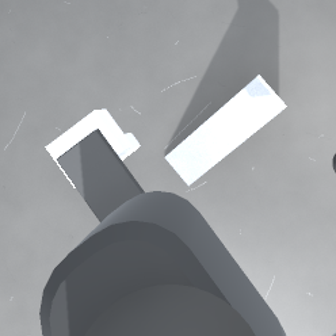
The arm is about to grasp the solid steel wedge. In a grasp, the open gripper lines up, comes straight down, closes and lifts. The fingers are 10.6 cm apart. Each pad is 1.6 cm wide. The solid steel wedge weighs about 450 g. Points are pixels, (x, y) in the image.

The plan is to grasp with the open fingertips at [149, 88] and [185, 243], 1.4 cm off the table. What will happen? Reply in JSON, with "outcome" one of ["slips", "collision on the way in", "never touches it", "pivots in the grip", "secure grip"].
{"outcome": "never touches it"}
